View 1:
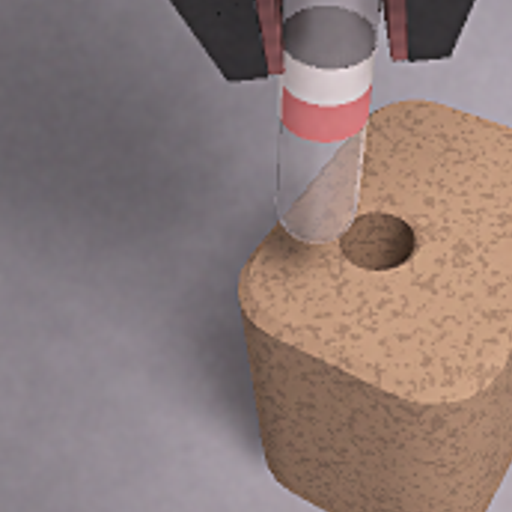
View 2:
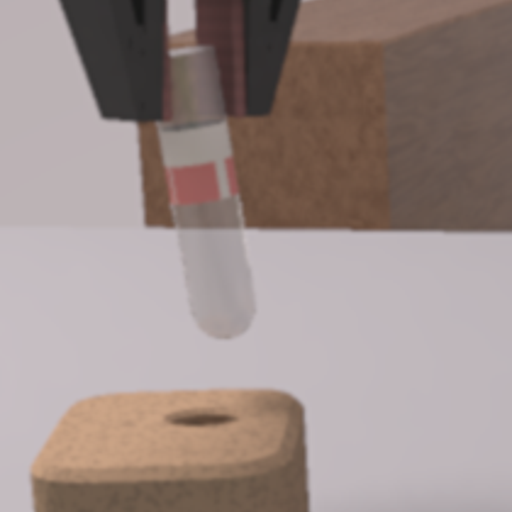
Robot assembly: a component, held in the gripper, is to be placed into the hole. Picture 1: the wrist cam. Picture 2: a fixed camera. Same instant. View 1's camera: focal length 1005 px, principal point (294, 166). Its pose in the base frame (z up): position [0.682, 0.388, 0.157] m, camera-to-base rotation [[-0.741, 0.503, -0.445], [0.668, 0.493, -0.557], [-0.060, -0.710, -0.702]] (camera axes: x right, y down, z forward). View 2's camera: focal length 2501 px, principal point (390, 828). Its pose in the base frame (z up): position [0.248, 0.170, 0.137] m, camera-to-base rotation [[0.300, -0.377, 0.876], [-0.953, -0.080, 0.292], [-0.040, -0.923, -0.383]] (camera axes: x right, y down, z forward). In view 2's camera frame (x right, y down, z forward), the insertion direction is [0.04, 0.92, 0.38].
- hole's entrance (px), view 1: (377, 236)
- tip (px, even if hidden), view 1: (314, 228)
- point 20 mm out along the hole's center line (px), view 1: (376, 136)
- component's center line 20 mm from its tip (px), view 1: (322, 123)
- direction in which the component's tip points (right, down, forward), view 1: [-0.03, 0.67, 0.74]
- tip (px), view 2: (228, 337)
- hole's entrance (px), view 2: (204, 416)
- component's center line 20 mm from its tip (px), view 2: (207, 212)
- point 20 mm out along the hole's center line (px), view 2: (195, 290)
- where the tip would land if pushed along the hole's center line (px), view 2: (232, 400)
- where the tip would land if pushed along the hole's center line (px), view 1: (318, 277)
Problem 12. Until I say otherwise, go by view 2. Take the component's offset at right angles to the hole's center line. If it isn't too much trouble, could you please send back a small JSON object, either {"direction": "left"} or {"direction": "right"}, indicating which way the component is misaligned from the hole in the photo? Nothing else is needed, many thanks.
{"direction": "right"}
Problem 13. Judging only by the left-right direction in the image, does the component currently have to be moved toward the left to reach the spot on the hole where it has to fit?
Yes
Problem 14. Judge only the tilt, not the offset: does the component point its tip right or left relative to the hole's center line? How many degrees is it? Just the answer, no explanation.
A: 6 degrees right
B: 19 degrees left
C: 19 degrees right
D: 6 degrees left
A
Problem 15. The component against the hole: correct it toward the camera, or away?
toward the camera
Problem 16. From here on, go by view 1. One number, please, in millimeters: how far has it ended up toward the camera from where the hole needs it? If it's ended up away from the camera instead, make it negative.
+7.3 mm
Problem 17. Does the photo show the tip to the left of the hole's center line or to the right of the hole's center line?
left
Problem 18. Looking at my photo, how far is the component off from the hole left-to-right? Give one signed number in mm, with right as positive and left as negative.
-8.7 mm
